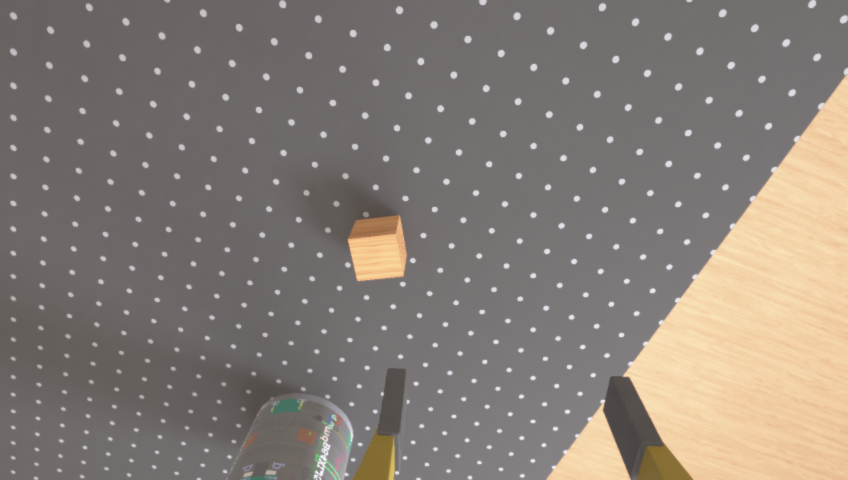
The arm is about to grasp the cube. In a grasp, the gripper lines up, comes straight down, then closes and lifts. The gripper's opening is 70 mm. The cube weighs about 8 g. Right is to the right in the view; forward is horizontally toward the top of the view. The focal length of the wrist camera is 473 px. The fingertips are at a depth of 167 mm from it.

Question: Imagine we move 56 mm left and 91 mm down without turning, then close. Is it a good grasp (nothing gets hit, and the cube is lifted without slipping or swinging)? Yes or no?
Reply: Yes

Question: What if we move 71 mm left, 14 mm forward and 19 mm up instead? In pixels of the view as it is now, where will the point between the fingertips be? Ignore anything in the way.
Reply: (284, 392)

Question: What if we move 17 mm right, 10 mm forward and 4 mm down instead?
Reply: (555, 359)

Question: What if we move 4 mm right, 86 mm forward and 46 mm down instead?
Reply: (518, 118)

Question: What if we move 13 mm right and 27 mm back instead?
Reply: (533, 446)

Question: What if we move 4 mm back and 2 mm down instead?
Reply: (504, 394)

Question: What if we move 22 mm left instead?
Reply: (444, 388)

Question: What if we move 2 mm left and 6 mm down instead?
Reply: (497, 377)

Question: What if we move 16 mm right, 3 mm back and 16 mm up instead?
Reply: (559, 434)
